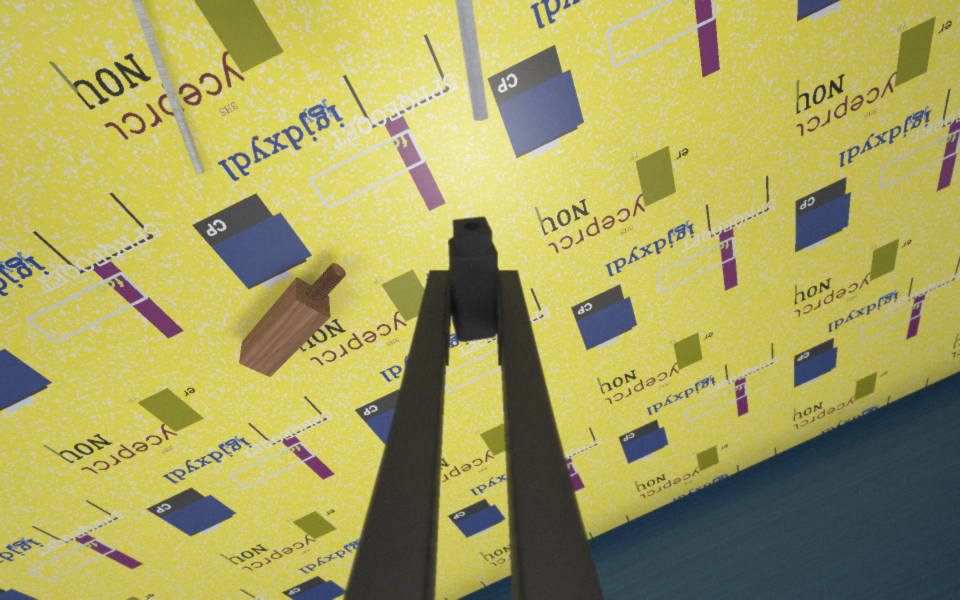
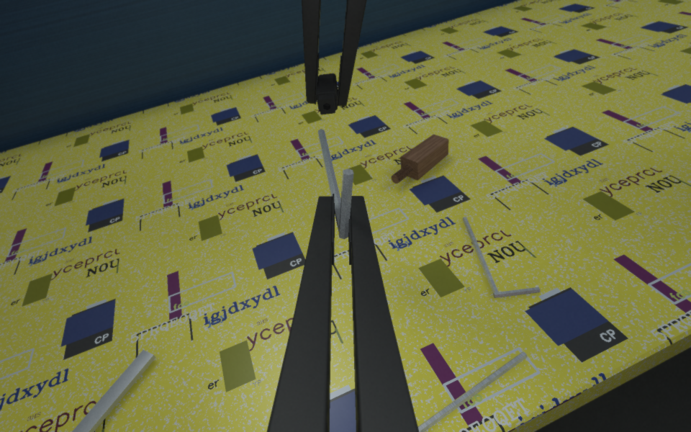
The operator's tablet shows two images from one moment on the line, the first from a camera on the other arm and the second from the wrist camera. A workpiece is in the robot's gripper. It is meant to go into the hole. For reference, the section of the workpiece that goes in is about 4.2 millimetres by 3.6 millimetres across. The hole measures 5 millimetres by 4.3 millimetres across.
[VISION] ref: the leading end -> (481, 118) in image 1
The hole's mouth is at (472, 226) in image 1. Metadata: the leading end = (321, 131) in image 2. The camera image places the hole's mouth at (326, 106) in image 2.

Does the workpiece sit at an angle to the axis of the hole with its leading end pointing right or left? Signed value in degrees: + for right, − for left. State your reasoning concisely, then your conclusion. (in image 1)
Leading end at (481, 118)
20 mm back along its center line: (468, 30)
If it were straight, that would be at (480, 28)
The difference has a component of 12.4 px left
At about 4.49 px/mm, that's 12.4 / 4.49 = 2.8 mm
Its tail end leans asin(2.8 / 20) = 8° that way, so its leading end points right
Answer: 8
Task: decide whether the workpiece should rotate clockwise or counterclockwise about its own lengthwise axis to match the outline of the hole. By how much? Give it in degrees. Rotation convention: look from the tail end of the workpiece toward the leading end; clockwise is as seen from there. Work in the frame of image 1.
counterclockwise, 10 deg
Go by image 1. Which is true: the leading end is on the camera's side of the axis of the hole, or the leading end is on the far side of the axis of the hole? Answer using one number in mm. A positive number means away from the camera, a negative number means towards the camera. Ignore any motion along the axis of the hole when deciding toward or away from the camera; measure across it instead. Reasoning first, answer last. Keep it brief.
Image 1: leading end at (481, 118), hole at (472, 226)
Image 2: leading end at (321, 131), hole at (326, 106)
Let g be the gap along the axis, d the offset away from image 1's camera, and s the offset to the right in image 1
s ≈ 2.6 mm
In image 1 it looks 26.0 mm out along the axis: 0.88 g + 0.48 d = 26.0
In image 2 it looks 14.0 mm out along the axis: 0.44 g + 0.9 d - 0.02 s = 14.0
Solving: g = 28.7 mm, d = 1.6 mm
Answer: 1.6
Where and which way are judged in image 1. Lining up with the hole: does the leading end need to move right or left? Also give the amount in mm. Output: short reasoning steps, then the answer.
Leading end at (481, 118), hole at (472, 226)
Gap along the axis ≈ 28.8 mm
Pushed straight in, it lands at (481, 223)
Its miss has a component of 9.4 px right
Scale that way ≈ 3.65 px/mm
Offset = 9.4 / 3.65 = 2.6 mm
Answer: left, 2.6 mm
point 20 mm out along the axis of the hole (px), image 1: (471, 155)
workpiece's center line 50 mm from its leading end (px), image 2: (332, 183)
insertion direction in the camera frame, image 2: [-0.01, -0.66, 0.75]
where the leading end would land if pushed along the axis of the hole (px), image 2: (322, 108)
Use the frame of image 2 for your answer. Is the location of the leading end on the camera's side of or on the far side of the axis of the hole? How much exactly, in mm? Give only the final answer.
far side, 1.6 mm
